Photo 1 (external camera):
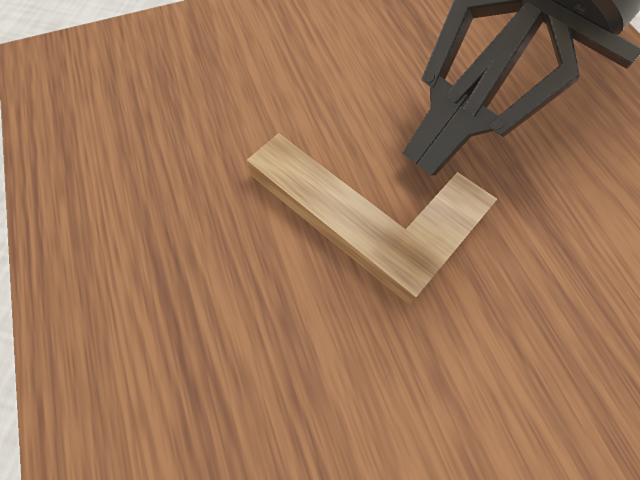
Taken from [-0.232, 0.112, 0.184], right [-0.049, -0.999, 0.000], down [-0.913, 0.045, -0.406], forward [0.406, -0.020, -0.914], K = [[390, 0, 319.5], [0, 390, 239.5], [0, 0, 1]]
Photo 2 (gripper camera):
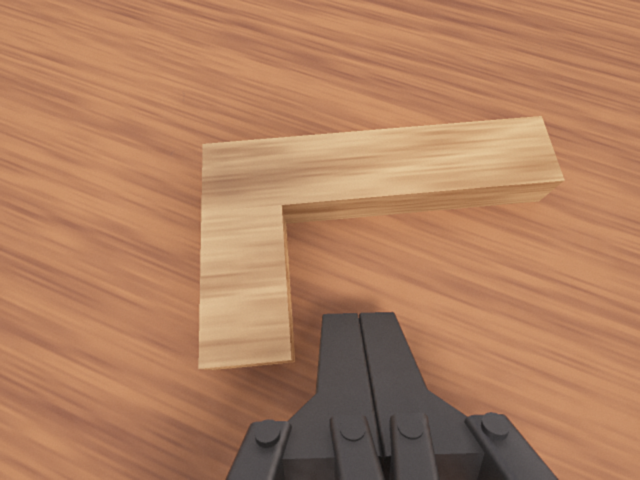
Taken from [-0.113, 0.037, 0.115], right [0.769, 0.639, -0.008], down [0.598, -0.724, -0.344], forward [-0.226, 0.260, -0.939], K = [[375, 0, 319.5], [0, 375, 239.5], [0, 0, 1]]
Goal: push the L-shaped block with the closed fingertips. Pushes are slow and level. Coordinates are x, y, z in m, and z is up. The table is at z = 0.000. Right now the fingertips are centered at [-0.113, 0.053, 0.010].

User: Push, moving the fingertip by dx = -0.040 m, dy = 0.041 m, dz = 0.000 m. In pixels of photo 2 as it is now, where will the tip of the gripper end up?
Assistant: [338, 151]

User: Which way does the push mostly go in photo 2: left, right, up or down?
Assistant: up

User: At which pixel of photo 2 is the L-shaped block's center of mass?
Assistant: [342, 203]

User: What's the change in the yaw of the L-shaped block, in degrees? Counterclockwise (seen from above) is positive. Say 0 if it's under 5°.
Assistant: 0

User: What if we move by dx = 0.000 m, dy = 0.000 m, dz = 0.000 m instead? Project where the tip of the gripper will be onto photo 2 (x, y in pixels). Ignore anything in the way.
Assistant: [358, 329]
